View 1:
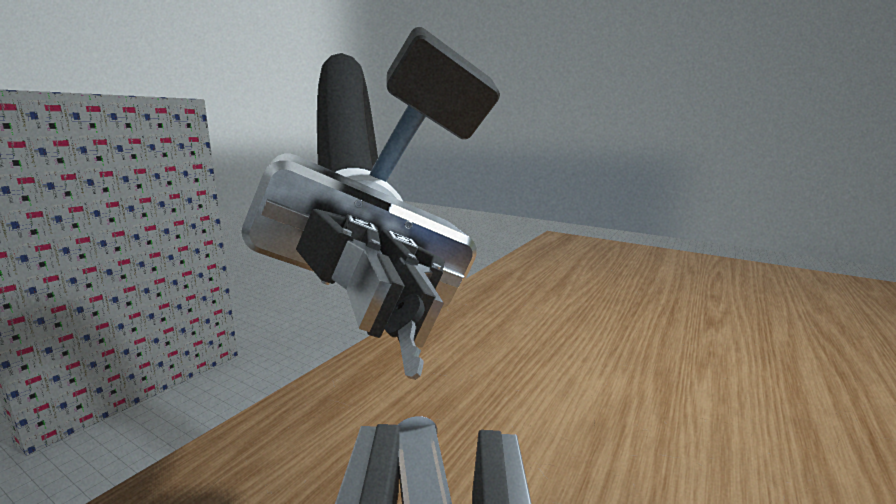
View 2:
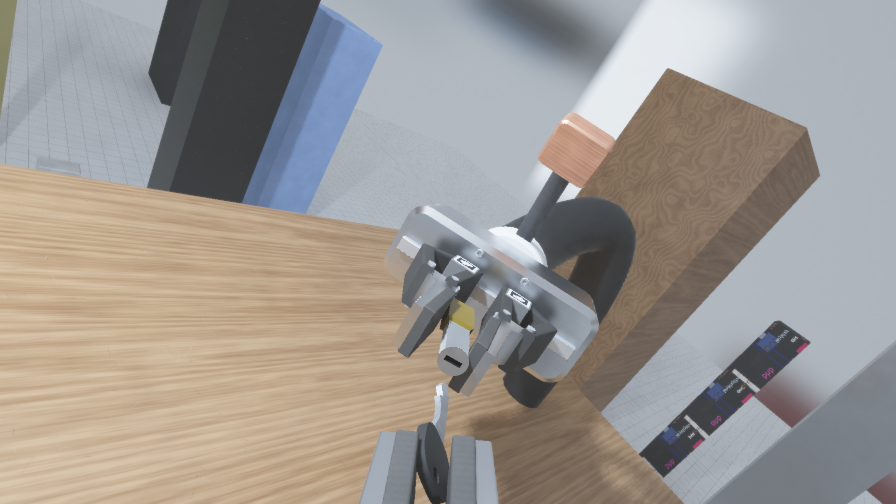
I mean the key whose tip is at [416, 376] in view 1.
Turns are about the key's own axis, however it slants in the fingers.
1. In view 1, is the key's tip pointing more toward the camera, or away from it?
toward
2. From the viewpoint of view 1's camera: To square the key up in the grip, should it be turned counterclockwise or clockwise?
counterclockwise
